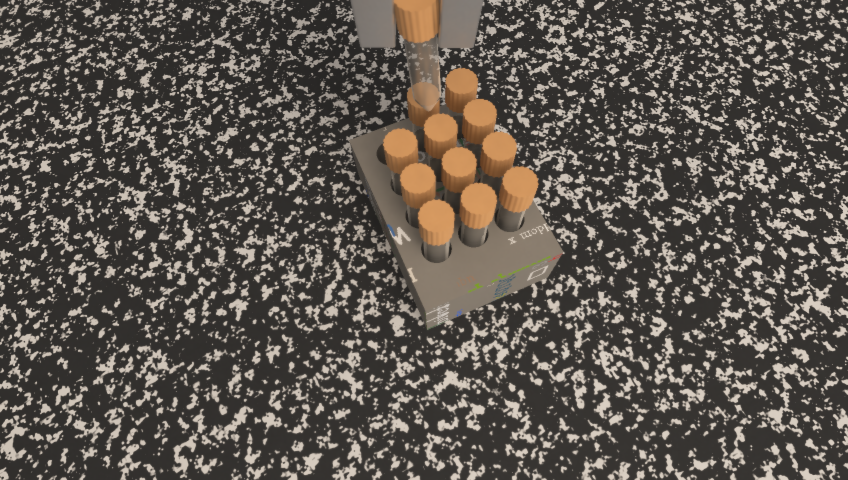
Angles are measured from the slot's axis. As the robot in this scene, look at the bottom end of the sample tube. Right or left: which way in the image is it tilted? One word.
right
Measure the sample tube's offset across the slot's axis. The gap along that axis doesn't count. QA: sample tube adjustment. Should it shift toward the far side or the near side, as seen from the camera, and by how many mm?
Far side, 3.7 mm
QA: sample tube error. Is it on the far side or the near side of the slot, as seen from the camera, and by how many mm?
Near side, 3.7 mm
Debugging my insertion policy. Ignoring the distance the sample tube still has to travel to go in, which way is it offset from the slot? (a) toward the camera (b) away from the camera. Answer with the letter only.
a
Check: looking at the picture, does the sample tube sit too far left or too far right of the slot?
Too far right
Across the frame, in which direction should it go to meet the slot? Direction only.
left
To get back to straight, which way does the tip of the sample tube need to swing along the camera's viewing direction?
Toward the camera
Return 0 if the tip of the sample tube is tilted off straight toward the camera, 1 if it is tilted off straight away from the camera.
1
